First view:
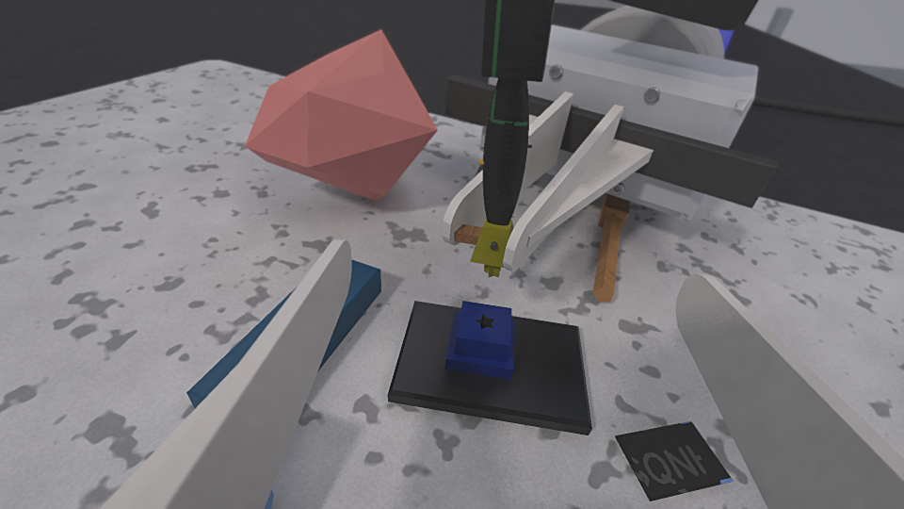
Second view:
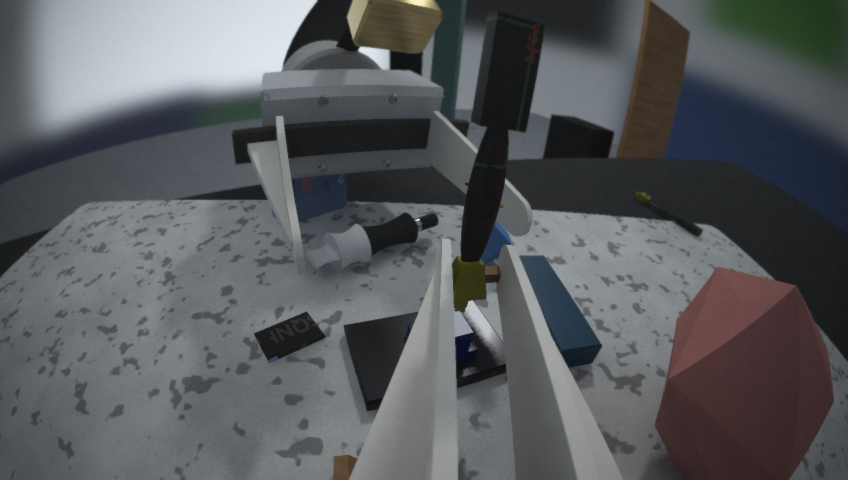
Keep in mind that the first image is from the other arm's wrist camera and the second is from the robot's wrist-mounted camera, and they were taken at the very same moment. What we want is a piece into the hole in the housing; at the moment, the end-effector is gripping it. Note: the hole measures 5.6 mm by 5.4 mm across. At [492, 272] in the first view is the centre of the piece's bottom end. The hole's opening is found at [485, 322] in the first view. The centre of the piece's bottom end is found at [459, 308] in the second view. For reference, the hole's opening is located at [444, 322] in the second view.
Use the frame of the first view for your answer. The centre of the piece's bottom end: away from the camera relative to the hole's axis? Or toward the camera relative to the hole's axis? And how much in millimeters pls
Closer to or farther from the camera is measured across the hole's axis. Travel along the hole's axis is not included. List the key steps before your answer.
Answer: The first view: leading end at [492, 272], hole at [485, 322]
The second view: leading end at [459, 308], hole at [444, 322]
Let g be the gap along the axis, d the offset away from the first view's camera, and s the offset to the right in the first view
s ≈ -0.6 mm
In the first view it looks 12.9 mm out along the axis: 0.69 g + 0.73 d = 12.9
In the second view it looks 4.6 mm out along the axis: 0.71 g - 0.63 d - 0.31 s = 4.6
Solving: g = 11.9 mm, d = 6.4 mm
Answer: away, 6.4 mm
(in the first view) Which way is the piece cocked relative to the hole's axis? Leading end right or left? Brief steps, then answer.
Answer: Leading end at [492, 272]
50 mm back along its center line: [513, 75]
If it were straight, that would be at [530, 74]
The difference has a component of 16.4 px left
At about 5.32 px/mm, that's 16.4 / 5.32 = 3.1 mm
Its tail end leans asin(3.1 / 50) = 4° that way, so its leading end points right
Answer: right
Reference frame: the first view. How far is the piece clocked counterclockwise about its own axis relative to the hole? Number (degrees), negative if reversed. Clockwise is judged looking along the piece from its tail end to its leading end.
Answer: -6
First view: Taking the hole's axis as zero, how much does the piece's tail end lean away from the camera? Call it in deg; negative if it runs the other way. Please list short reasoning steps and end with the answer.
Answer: If it were straight, the piece would be seen about 50° from end-on
It's seen about 48° from end-on
Its tail end leans 50 - 48 = 2° toward the camera, so its leading end points away from the camera
Answer: -2
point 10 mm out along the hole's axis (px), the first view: [490, 295]
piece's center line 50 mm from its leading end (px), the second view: [498, 126]
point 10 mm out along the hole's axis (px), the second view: [448, 298]
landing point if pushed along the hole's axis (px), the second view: [453, 336]
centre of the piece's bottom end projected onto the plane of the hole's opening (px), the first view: [486, 304]
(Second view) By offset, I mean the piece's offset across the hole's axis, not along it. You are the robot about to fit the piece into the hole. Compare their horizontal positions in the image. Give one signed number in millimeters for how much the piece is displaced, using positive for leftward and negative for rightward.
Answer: -3.5 mm
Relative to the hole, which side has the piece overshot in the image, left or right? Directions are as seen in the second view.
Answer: Right
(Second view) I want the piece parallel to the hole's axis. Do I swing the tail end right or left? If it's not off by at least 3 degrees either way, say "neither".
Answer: neither
